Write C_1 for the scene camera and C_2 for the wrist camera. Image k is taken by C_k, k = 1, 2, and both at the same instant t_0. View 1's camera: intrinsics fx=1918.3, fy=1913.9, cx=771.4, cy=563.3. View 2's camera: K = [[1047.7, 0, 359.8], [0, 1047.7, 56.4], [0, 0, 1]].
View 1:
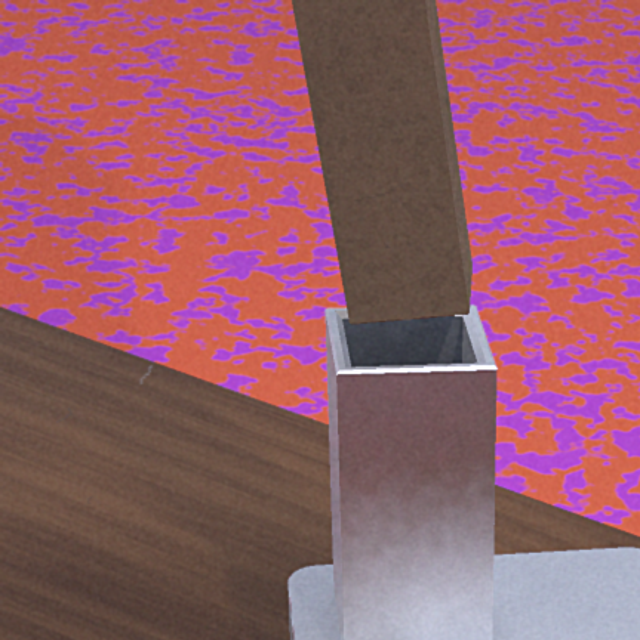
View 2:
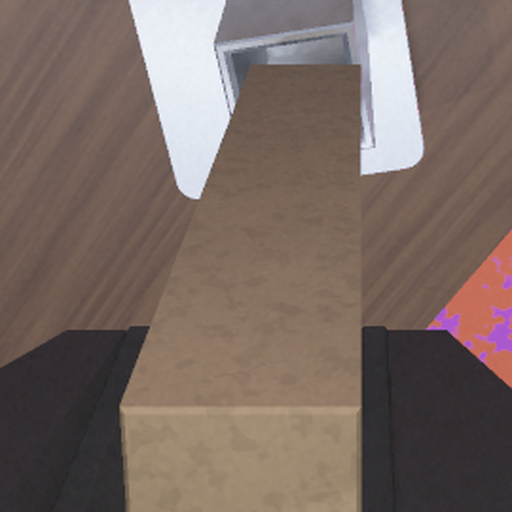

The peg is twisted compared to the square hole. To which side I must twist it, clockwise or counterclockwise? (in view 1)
Counterclockwise
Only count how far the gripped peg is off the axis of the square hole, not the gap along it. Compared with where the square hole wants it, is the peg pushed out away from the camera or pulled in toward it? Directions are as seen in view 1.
Pushed out
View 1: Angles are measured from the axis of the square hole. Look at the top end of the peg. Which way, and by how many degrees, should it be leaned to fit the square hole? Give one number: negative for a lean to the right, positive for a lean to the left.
-7.9°
